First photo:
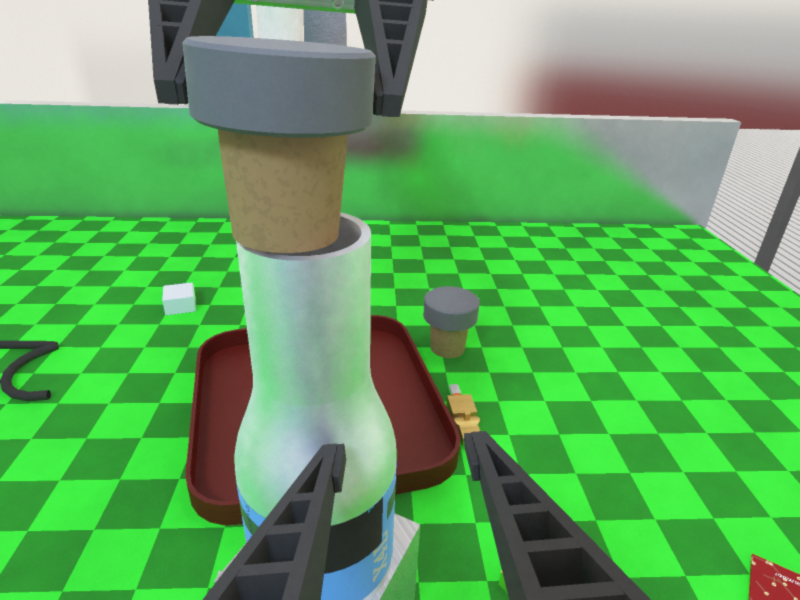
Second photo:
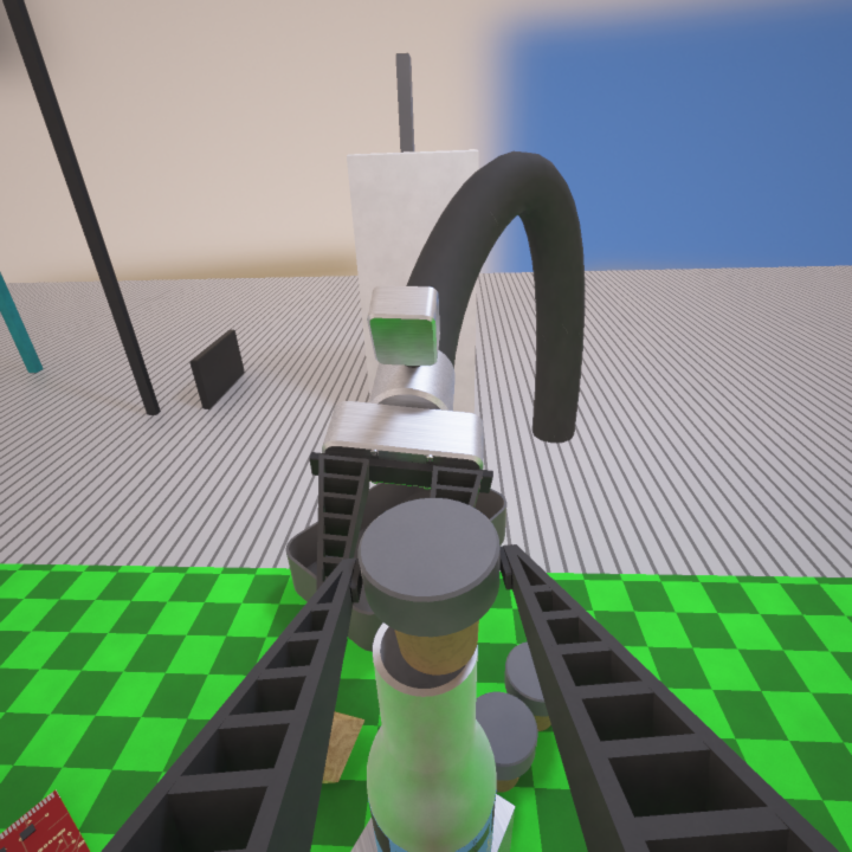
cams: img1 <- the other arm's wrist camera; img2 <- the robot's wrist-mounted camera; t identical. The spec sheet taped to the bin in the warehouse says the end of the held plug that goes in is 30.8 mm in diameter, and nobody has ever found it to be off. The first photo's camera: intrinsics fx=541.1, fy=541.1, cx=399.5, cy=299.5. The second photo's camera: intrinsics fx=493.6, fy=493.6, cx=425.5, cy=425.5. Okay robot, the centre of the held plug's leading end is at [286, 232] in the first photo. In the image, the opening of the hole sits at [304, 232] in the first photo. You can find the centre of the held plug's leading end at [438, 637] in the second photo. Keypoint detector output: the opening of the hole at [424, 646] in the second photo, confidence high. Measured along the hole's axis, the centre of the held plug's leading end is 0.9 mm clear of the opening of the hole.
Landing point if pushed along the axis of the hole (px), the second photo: [438, 639]
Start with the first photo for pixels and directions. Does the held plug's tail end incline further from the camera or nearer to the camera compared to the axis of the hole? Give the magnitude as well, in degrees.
Further, 1.5°
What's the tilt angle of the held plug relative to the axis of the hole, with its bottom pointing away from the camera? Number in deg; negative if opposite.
-1.5
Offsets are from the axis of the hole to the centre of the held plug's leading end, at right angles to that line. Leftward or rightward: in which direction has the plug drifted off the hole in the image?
Leftward
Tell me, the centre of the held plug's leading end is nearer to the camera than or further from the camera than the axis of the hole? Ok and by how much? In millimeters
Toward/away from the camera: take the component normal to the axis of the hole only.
Nearer, 2 mm
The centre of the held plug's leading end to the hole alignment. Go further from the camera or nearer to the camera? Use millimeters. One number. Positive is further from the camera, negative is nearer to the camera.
2
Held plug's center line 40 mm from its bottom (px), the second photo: [429, 555]
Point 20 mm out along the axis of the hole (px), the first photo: [300, 159]
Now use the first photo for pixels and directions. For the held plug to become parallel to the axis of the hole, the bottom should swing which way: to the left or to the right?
Right
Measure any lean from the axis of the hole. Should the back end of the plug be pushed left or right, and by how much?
Left, 2.8°
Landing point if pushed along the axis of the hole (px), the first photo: [286, 236]
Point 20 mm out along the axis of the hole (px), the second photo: [422, 606]
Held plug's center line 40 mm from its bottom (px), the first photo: [282, 72]
